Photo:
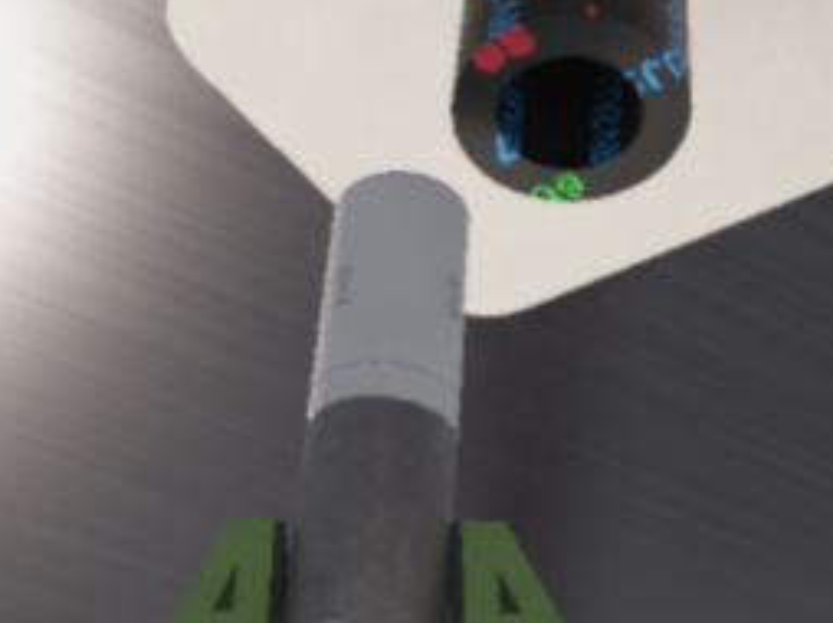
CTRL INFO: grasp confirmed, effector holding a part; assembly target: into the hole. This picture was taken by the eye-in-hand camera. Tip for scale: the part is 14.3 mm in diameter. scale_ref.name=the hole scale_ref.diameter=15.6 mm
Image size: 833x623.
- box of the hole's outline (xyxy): [495, 55, 644, 170]
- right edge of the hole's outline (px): (643, 121)
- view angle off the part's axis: 50 degrees
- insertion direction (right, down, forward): [0.13, -0.80, 0.59]

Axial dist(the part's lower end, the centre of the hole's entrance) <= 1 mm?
no
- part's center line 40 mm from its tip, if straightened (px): (356, 534)
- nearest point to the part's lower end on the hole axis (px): (566, 182)
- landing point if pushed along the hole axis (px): (412, 148)

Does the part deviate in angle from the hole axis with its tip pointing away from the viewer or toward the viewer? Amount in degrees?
toward, 5 degrees

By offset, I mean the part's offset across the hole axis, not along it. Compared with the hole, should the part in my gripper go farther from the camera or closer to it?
It should go closer to the camera.

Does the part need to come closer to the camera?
Yes.

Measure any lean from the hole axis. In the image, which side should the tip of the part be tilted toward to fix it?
Right
